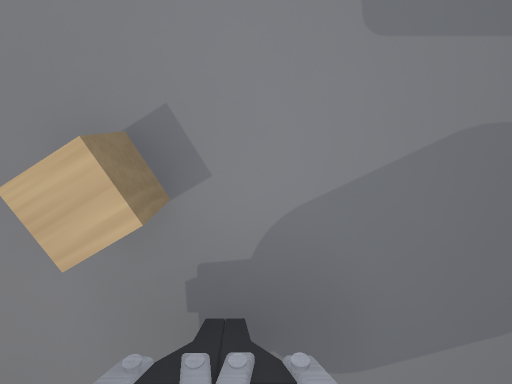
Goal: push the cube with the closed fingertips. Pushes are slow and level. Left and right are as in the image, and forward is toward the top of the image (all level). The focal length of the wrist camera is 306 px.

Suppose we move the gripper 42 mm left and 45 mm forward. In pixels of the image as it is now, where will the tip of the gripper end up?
(72, 212)

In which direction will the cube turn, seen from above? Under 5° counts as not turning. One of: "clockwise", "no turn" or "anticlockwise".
clockwise
